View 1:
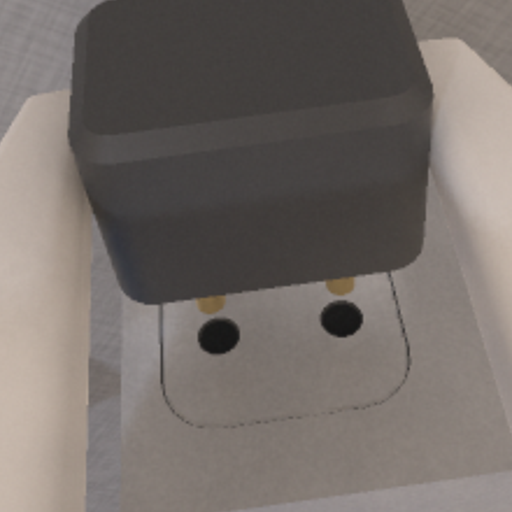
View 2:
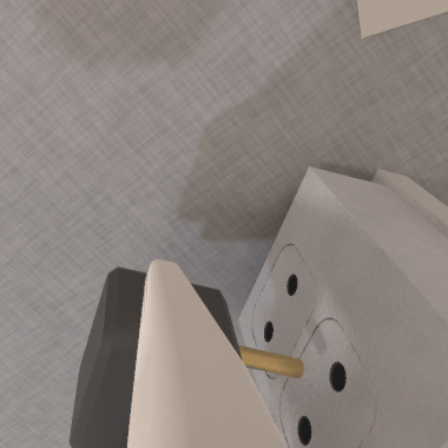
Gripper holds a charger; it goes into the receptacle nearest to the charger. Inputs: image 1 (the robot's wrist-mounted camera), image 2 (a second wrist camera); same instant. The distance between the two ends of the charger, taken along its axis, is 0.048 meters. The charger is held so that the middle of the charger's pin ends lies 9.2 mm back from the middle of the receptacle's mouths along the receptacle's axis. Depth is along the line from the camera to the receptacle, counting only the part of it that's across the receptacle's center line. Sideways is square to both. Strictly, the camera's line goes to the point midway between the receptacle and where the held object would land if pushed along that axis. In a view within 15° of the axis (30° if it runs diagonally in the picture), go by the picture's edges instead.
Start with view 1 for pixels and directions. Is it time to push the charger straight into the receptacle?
Yes. It's lined up and straight, so slide it straight in.
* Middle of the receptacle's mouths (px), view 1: (280, 327)
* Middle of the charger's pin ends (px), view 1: (275, 293)
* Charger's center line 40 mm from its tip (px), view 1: (248, 96)
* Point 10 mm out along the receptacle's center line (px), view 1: (275, 290)
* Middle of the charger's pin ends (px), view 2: (284, 397)
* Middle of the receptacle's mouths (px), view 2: (320, 404)
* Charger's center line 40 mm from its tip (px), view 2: (122, 362)
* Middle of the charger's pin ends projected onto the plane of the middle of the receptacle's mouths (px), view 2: (320, 404)
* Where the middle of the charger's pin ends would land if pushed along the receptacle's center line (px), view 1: (280, 327)
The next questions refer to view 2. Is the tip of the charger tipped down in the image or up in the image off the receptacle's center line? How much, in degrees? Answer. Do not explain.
0°
